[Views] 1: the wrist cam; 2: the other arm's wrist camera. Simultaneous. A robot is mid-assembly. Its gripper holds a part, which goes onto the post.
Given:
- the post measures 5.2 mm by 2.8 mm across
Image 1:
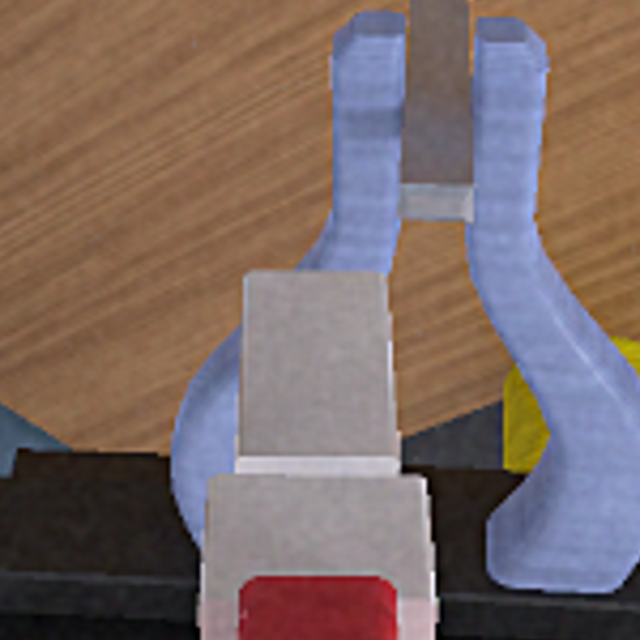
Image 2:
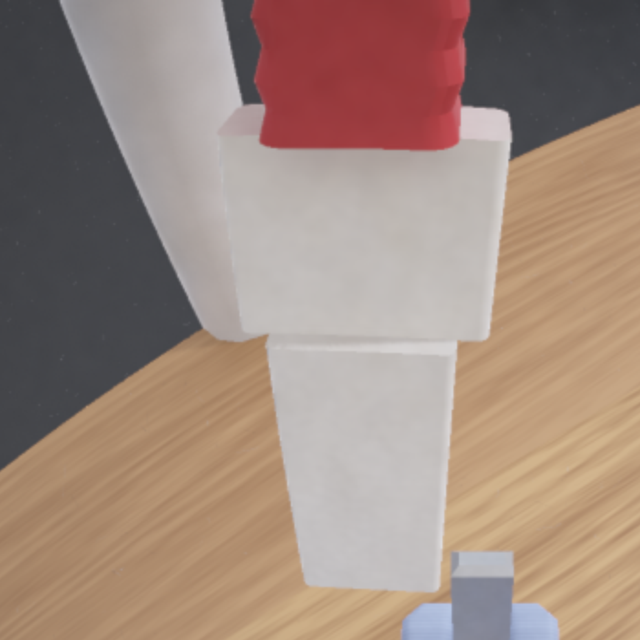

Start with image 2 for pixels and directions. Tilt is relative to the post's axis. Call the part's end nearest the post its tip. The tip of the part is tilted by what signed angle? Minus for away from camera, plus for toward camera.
-5°
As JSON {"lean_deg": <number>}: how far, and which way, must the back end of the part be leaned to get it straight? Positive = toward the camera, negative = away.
{"lean_deg": -5}
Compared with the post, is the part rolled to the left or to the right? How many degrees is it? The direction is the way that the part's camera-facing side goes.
0 degrees
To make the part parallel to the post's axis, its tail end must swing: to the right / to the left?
Left
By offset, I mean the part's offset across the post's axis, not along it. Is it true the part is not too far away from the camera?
Yes
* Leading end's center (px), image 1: (315, 313)
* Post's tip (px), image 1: (435, 207)
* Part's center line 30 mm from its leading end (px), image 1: (317, 621)
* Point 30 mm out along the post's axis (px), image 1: (430, 438)
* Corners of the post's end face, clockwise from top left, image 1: (408, 196), (464, 199), (463, 217), (407, 215)
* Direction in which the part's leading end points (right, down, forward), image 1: [0.03, -0.73, 0.68]
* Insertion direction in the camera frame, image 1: [0.10, -0.67, 0.74]
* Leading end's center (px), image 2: (375, 551)
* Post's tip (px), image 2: (482, 558)
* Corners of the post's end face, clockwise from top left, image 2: (459, 552), (504, 552), (505, 564), (459, 564)
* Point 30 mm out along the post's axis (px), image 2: (486, 202)
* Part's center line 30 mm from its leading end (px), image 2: (365, 132)
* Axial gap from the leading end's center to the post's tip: 6.6 mm
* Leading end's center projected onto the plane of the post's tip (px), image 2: (383, 608)
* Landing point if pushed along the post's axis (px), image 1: (321, 269)
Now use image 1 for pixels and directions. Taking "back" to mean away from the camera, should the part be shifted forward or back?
forward
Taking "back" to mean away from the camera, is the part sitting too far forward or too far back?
too far back
